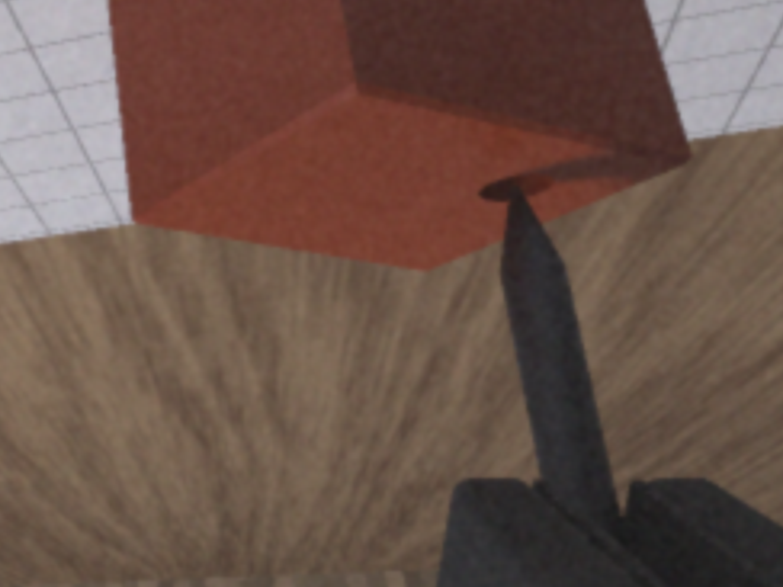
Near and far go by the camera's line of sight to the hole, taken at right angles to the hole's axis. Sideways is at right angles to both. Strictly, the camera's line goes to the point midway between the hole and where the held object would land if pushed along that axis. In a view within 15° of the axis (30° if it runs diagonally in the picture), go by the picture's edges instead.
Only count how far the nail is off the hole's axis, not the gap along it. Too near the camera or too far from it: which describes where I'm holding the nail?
Too near the camera.
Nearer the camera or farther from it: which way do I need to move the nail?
Farther from it.
